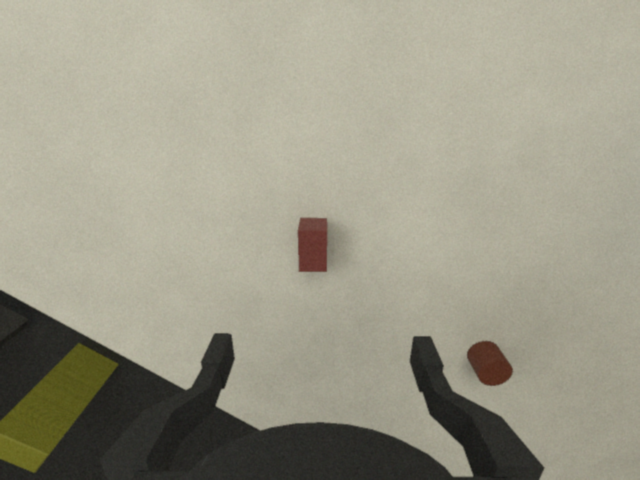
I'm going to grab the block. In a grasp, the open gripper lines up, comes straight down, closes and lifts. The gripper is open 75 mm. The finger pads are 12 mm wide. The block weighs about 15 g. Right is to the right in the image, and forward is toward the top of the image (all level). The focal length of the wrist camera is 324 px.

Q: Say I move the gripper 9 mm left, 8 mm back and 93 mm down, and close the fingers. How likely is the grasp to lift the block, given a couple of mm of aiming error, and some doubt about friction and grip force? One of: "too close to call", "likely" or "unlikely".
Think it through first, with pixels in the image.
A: Open fingertips: [256, 261] and [364, 263]
Their height above the table: 31 mm
Way in: clear.
Between the pads: nothing. They close 5 mm short of it.
Answer: unlikely

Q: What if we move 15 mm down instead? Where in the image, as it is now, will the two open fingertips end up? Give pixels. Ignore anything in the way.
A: [242, 323] and [402, 325]

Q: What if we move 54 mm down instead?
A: [257, 280] and [387, 281]

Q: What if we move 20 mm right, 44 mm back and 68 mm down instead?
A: [297, 326] and [409, 328]

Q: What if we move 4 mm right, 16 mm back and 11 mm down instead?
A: [251, 356] and [409, 359]

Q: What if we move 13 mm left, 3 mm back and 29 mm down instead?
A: [223, 311] and [370, 313]

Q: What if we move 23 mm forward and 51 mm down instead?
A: [253, 246] and [392, 247]

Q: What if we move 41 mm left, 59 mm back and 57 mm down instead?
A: [203, 354] and [317, 356]

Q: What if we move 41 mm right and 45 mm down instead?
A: [328, 289] and [465, 290]
